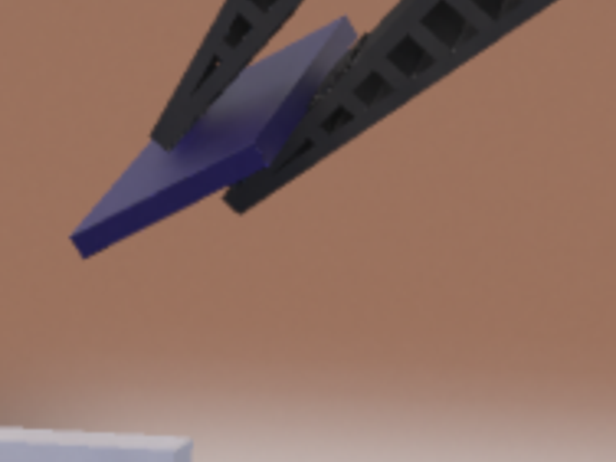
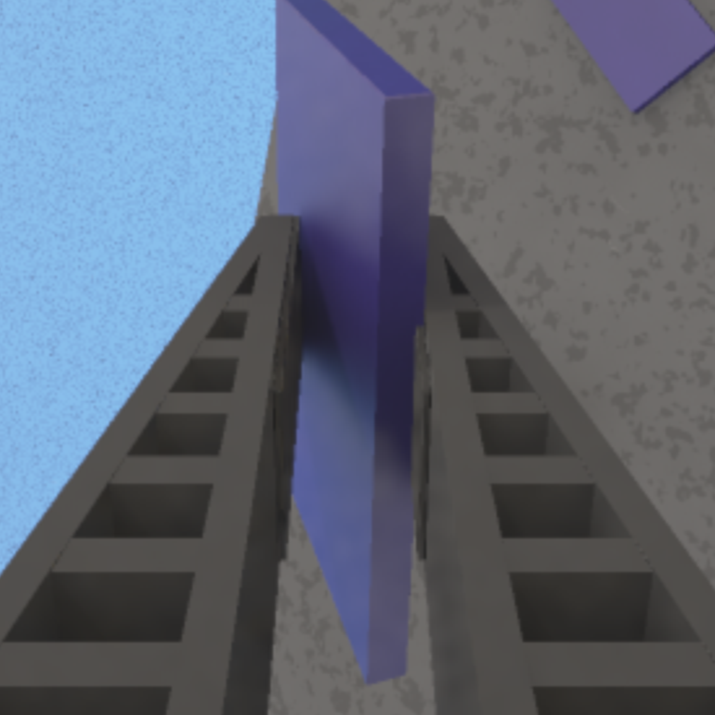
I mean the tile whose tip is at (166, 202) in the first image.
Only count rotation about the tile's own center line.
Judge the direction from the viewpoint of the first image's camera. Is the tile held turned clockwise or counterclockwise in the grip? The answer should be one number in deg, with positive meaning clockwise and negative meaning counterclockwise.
18
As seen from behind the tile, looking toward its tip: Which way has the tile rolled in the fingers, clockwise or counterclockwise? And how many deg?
18 deg counterclockwise
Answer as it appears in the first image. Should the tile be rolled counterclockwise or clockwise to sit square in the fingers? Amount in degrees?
18 deg counterclockwise
